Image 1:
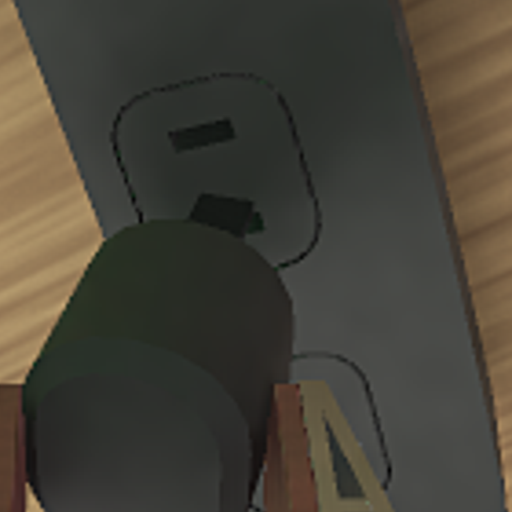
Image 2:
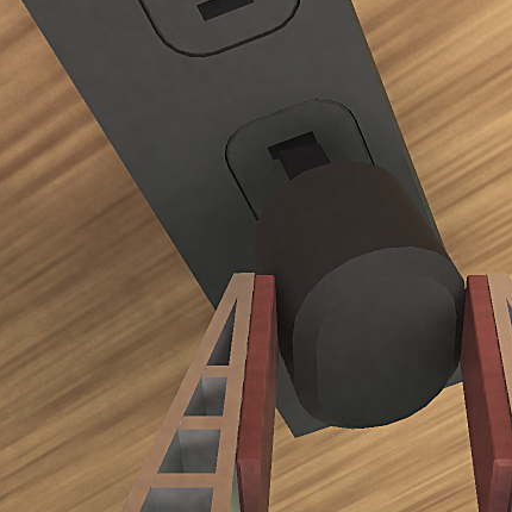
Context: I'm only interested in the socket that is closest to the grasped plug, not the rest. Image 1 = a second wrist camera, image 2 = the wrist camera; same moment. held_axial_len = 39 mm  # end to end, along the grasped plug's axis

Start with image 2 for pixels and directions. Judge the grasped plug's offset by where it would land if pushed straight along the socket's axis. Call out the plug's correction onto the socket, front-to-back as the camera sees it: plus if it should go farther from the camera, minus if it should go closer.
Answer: +4.4 mm

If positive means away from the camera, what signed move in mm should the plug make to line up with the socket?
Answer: +4.4 mm

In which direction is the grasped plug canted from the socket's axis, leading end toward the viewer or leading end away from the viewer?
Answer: away

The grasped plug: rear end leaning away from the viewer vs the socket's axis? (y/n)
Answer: no
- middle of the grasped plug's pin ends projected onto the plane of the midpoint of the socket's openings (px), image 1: (231, 214)
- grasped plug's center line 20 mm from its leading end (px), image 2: (339, 262)
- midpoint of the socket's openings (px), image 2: (306, 175)
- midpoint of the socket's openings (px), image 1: (217, 182)
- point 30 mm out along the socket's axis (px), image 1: (193, 320)

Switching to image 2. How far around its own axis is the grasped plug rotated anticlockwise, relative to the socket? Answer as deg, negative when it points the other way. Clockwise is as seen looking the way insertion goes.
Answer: -19

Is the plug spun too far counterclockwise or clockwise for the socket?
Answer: Clockwise
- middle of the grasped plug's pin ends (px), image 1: (226, 246)
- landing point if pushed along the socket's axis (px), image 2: (294, 155)
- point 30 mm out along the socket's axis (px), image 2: (332, 305)
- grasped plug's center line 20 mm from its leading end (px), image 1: (180, 352)
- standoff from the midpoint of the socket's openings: 7.9 mm

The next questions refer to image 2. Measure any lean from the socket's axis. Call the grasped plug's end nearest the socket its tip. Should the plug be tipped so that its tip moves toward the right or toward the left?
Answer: Its tip should move toward the right.

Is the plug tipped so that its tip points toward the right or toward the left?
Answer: Its tip points toward the left.
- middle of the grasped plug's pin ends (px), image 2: (300, 185)

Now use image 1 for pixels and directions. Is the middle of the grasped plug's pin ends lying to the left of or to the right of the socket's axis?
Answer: right

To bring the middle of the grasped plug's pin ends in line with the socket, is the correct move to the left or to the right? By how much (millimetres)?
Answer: 2.2 mm left
